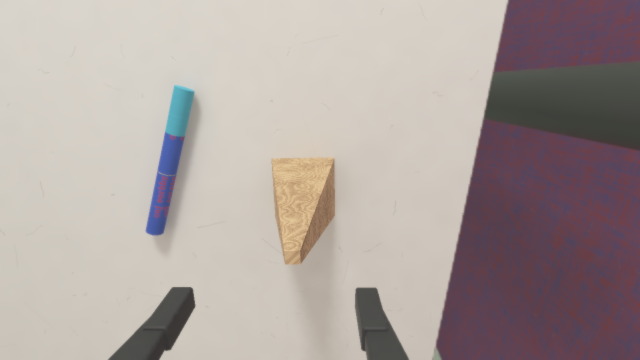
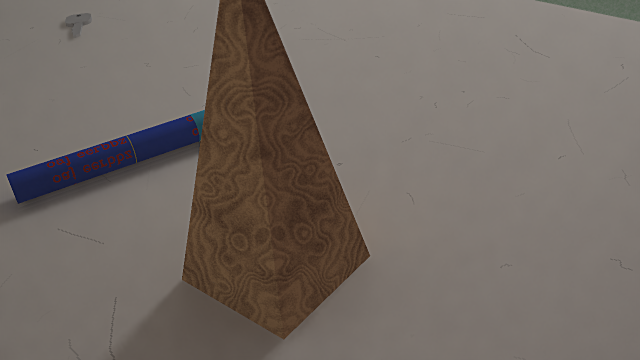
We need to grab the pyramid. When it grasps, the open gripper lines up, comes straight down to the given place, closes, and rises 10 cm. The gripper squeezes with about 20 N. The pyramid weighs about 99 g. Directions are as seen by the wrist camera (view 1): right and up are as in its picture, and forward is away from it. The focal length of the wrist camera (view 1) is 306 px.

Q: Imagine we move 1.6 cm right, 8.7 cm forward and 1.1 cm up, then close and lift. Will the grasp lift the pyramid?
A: Yes.

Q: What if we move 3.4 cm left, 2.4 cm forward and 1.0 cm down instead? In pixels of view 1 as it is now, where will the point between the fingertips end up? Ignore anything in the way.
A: (209, 298)
